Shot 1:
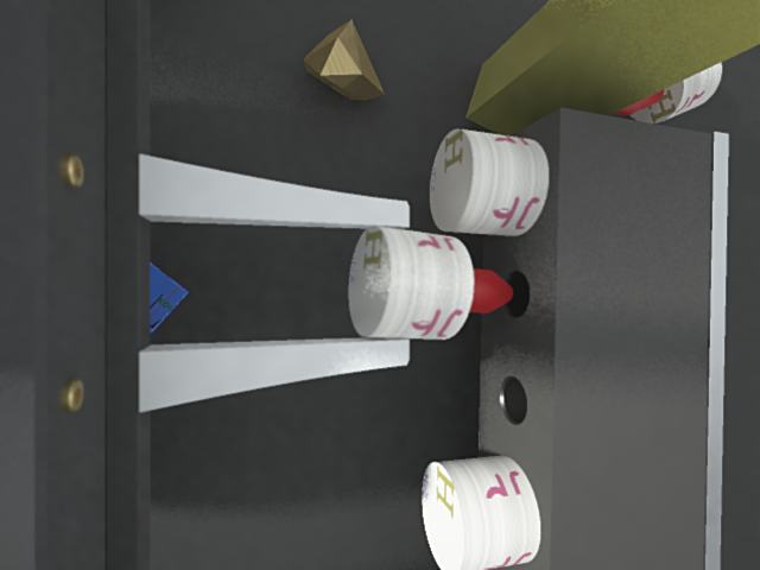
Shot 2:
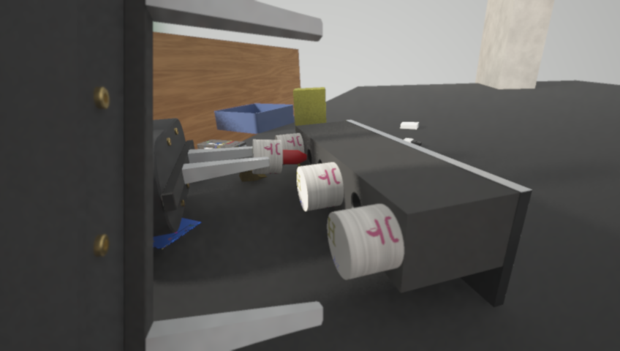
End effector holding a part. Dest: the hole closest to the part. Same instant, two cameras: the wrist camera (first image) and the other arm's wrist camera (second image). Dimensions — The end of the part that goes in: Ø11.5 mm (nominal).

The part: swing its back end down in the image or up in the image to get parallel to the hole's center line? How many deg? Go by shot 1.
down, 3 degrees

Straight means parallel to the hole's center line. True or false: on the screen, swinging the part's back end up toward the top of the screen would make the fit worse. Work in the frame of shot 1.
True

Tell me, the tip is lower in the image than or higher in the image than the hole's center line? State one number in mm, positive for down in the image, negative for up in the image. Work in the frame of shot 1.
0

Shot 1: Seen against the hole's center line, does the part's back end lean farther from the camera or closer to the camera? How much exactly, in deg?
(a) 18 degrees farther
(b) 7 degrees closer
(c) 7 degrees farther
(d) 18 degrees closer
b

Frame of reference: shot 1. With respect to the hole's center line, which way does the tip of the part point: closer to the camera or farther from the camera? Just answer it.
farther
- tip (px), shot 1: [507, 293]
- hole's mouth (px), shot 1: [515, 294]
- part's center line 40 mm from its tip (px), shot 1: [372, 281]
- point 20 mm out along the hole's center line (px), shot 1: [449, 292]
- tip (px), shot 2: [306, 157]
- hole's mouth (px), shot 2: [309, 156]
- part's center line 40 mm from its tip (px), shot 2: [254, 156]
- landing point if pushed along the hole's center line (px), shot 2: [309, 156]
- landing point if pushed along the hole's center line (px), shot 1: [515, 293]

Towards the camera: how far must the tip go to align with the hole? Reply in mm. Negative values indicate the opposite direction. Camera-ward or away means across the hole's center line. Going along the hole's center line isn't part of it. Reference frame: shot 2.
0

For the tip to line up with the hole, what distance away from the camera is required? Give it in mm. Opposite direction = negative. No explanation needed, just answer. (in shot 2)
0
